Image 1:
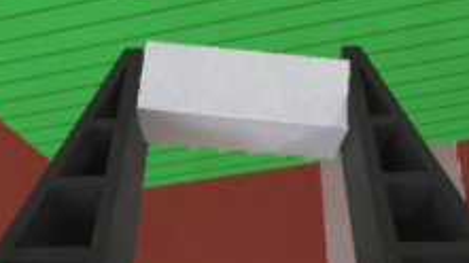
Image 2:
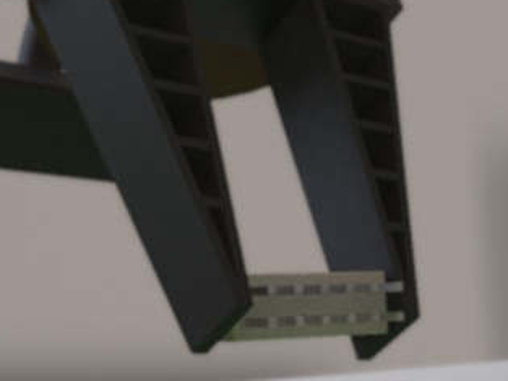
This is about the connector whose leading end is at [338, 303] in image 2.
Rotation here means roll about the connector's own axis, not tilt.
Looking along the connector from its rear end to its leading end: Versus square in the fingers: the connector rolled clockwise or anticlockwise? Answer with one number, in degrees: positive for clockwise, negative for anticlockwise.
5
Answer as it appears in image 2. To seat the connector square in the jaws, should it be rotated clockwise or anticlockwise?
clockwise
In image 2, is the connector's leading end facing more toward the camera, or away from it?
toward
